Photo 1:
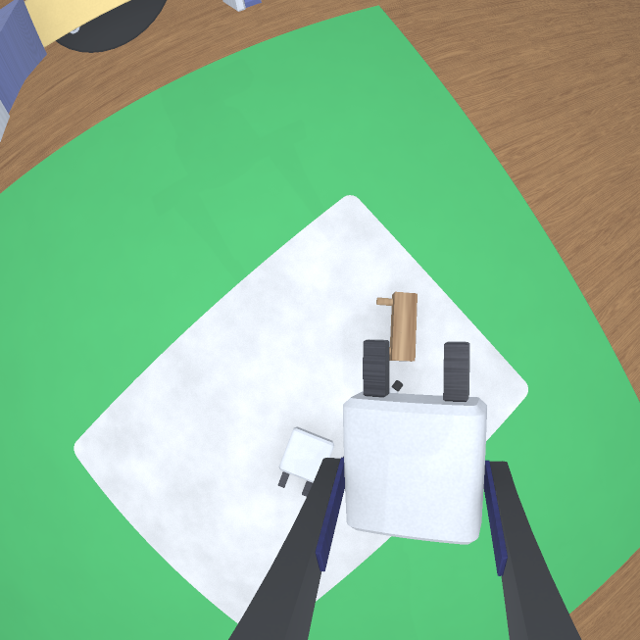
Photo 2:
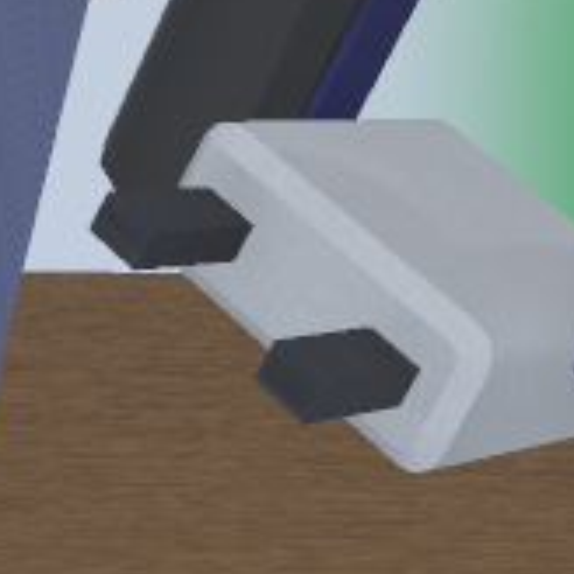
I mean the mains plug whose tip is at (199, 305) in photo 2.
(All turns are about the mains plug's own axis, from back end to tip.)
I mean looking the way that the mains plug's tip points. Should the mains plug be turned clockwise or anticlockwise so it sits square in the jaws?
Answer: Clockwise

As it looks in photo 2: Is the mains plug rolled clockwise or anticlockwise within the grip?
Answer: Clockwise
